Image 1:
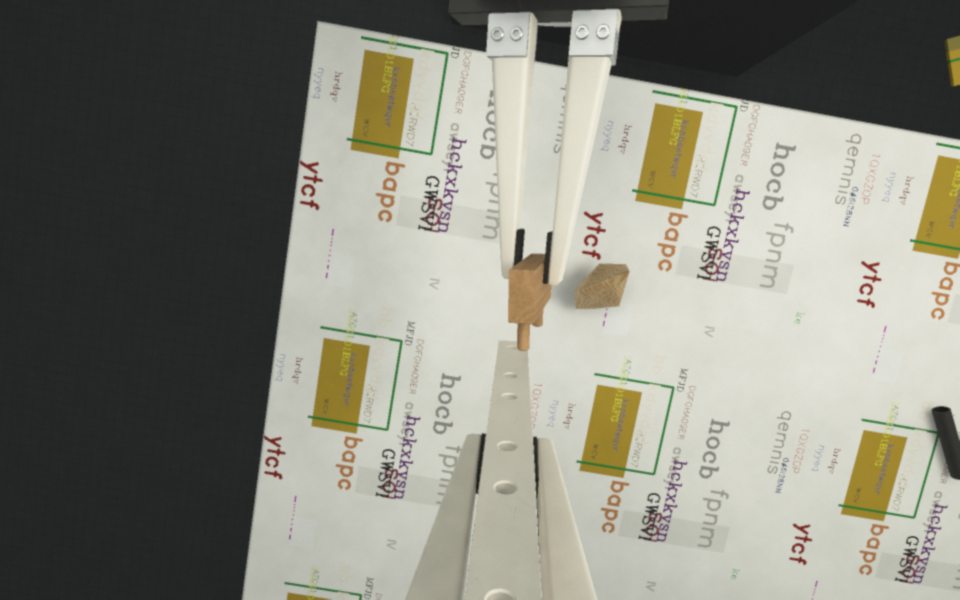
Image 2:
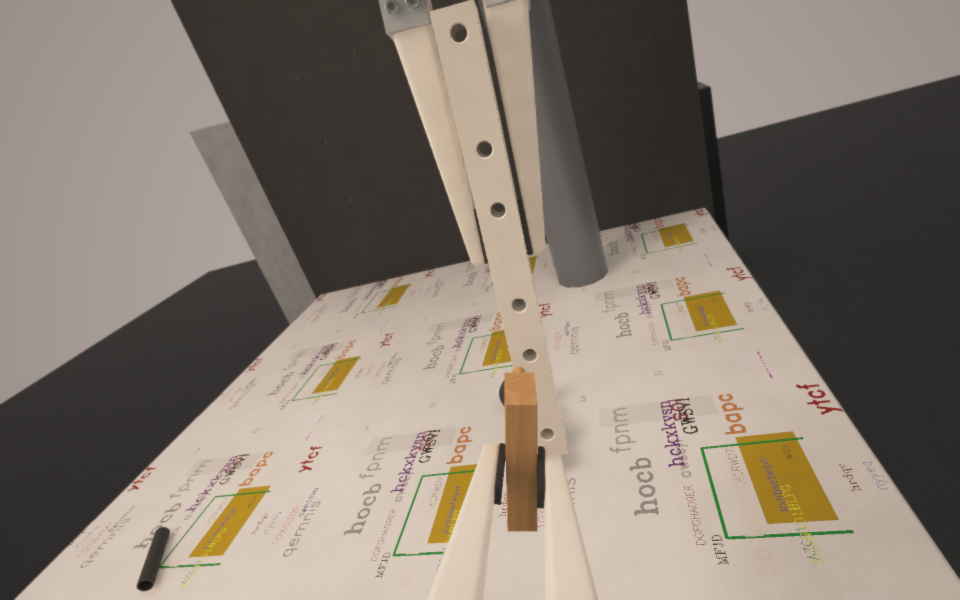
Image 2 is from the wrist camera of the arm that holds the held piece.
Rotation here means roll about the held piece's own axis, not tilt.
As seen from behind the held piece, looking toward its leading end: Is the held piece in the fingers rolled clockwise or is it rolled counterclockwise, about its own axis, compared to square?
Counterclockwise
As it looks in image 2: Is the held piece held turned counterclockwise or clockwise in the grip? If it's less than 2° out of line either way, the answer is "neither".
Counterclockwise
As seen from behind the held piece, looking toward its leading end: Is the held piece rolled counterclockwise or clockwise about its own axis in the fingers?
Counterclockwise
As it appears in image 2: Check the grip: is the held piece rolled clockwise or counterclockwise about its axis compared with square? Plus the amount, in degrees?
Counterclockwise, 3°
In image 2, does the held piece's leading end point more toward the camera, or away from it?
Away
